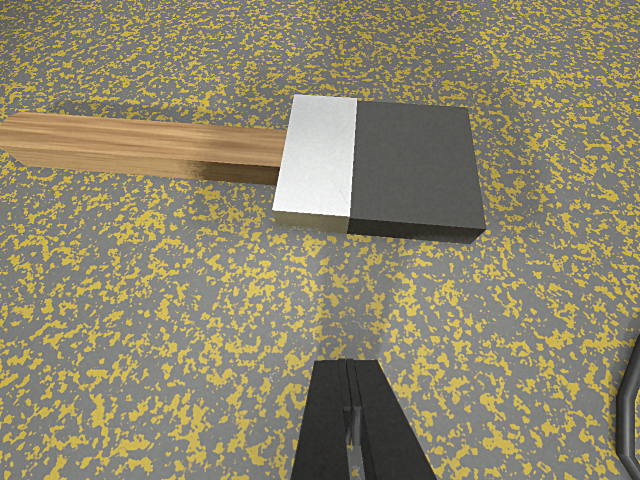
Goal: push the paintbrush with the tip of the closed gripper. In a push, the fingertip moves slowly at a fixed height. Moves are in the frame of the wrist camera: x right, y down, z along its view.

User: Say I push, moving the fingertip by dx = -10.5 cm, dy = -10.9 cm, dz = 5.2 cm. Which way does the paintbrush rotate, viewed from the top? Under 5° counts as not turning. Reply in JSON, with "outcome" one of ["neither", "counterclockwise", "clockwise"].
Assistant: {"outcome": "clockwise"}

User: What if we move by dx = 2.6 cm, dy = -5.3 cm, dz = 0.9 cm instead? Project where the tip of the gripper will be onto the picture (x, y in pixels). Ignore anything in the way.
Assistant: (425, 192)

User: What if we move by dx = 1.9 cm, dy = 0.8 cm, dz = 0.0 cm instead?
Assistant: (413, 400)

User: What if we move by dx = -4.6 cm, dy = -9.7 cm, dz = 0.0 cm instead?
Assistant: (182, 30)
